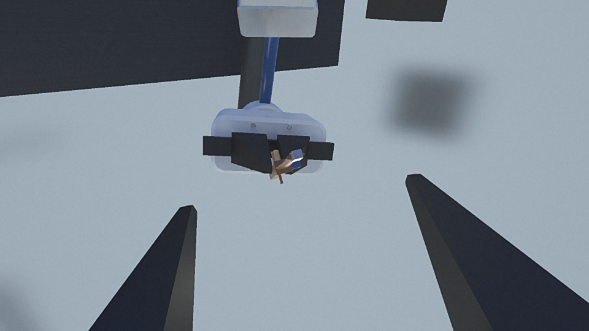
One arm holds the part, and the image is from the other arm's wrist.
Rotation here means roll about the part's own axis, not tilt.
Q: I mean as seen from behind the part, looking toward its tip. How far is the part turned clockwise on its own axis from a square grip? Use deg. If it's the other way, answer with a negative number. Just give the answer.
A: 16
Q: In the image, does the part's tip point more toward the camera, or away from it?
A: Toward
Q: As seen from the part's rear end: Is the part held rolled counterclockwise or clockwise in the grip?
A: Clockwise
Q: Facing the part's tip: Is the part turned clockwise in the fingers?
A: No
